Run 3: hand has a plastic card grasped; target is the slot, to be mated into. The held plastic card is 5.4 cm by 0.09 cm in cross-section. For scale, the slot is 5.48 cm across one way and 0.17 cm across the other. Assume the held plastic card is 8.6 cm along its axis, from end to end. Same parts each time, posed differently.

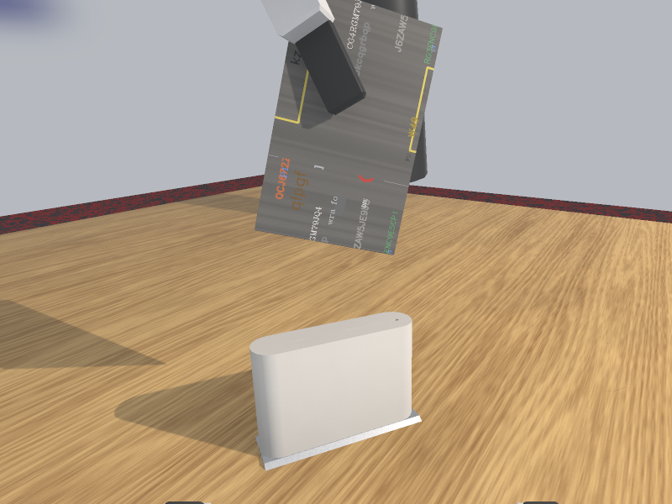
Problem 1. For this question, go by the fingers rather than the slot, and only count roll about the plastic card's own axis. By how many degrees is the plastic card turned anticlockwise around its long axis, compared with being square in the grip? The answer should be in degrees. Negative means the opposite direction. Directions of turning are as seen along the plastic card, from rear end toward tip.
27
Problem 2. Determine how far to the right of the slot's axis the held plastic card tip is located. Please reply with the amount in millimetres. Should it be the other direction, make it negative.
-2.6
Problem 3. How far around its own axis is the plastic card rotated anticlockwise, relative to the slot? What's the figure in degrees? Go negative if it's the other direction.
-10
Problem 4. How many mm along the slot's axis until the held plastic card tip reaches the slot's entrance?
36.5 mm

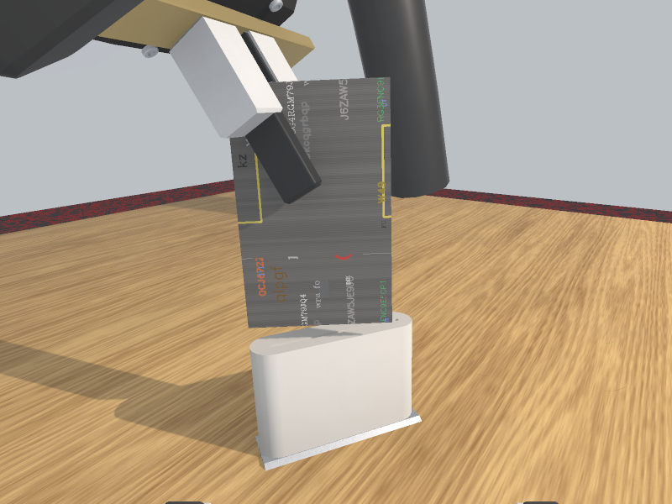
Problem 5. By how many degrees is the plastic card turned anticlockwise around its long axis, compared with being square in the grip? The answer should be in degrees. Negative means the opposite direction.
22
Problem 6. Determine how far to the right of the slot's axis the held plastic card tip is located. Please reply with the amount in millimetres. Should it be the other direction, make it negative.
-6.6
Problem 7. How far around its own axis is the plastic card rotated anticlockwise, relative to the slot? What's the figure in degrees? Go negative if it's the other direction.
-22
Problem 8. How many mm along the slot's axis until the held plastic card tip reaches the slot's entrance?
6.5 mm

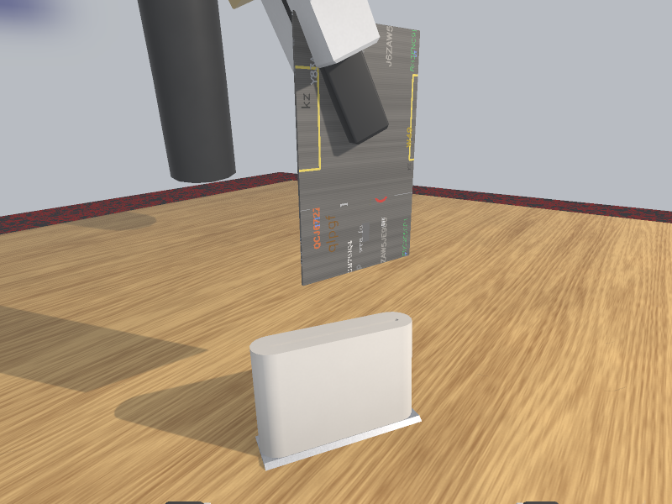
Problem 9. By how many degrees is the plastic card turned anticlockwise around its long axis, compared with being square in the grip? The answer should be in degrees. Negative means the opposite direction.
15
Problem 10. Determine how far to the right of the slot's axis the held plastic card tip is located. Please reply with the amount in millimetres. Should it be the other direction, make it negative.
9.9
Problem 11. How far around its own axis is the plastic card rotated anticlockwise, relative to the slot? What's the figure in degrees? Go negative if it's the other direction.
15
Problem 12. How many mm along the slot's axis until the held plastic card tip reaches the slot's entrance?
24.7 mm

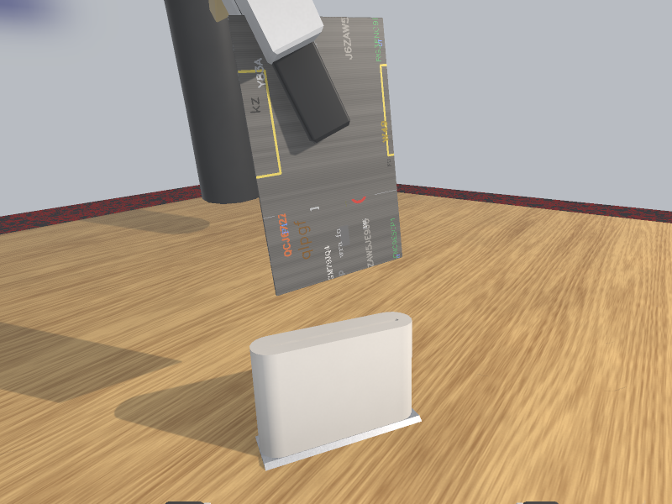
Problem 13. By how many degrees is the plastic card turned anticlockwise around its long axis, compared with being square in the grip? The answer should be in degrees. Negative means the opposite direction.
15
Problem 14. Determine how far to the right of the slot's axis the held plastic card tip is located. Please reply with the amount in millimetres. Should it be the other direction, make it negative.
3.3
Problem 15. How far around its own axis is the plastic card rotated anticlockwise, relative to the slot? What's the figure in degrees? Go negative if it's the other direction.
8
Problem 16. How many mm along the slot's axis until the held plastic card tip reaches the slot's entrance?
25.3 mm

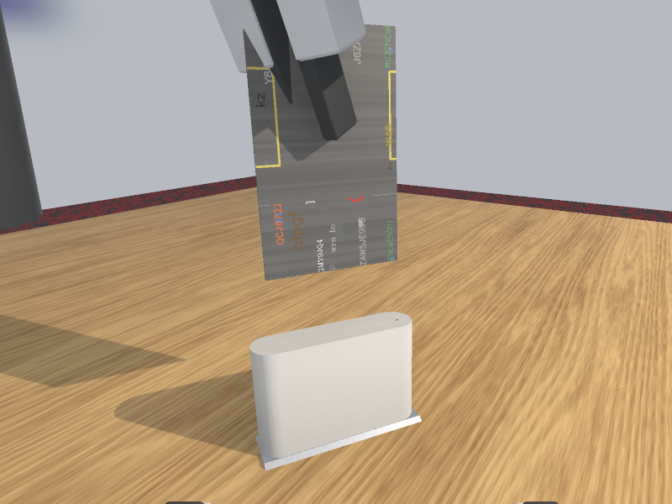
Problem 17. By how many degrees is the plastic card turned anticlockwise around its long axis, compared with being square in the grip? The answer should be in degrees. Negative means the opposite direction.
-30
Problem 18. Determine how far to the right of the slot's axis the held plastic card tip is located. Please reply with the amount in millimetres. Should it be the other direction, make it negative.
0.0
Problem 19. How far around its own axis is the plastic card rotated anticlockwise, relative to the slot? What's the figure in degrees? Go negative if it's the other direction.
0
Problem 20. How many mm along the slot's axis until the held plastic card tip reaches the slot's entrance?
25.7 mm
